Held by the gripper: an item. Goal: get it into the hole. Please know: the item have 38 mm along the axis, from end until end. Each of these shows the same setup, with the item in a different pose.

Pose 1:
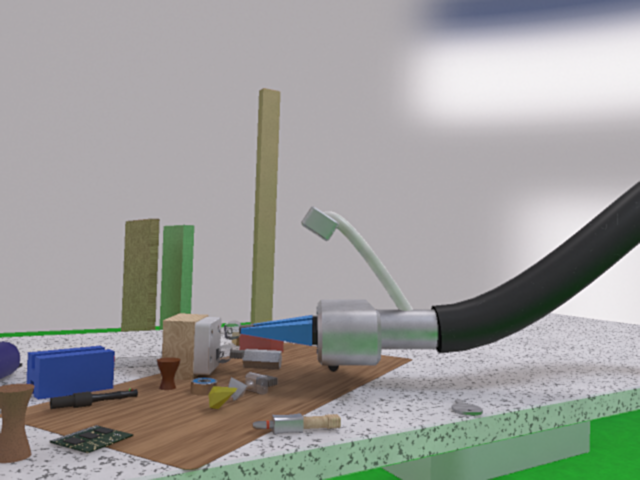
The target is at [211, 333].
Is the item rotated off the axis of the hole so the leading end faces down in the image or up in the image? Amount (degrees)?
down, 6.7°
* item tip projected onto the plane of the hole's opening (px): [209, 330]
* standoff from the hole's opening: 10.8 mm

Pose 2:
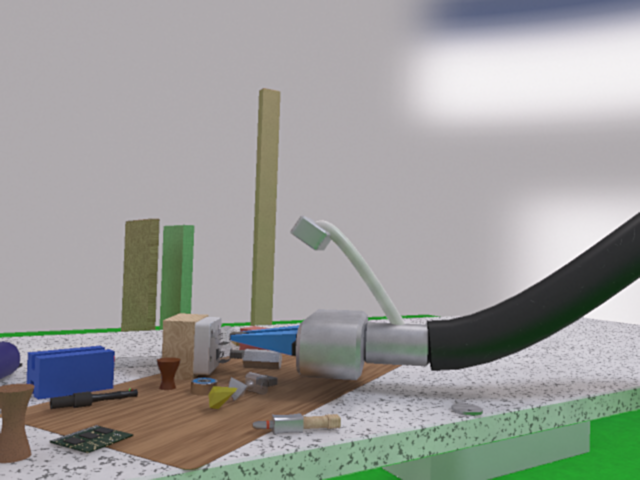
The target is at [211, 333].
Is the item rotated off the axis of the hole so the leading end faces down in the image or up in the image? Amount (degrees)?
up, 0.4°
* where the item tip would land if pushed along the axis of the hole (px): [211, 334]
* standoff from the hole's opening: 0.4 mm

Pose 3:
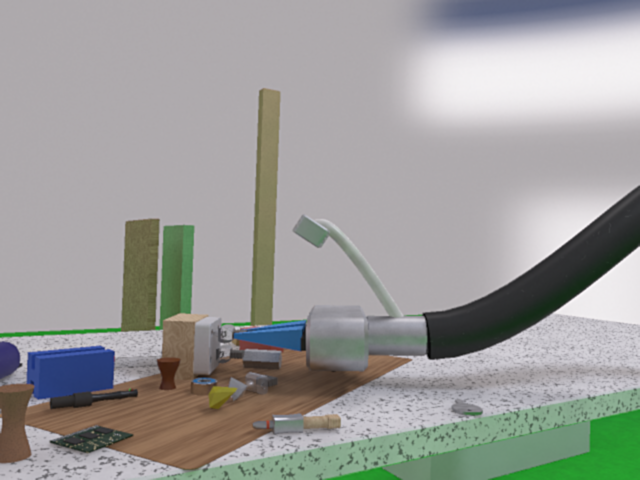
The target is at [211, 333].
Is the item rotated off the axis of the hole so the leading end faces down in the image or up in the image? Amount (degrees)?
0.0°
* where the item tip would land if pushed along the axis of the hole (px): [212, 333]
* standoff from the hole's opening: 1.0 mm
